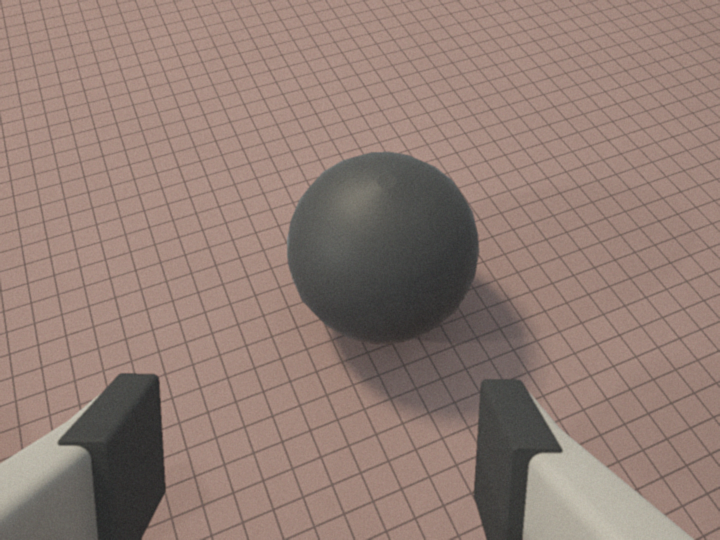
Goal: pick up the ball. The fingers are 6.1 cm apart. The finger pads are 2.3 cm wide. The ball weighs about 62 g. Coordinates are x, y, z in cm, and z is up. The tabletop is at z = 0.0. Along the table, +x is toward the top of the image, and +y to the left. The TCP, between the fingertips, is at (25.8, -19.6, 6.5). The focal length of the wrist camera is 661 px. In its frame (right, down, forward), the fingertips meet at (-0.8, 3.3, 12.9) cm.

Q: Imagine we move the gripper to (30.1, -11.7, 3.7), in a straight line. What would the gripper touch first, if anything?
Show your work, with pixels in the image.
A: Path of the gripper's tip: (320, 437) to (30, 323)
Height above the table: 6.5 cm to 3.7 cm
Nothing is in the way.
Answer: Nothing
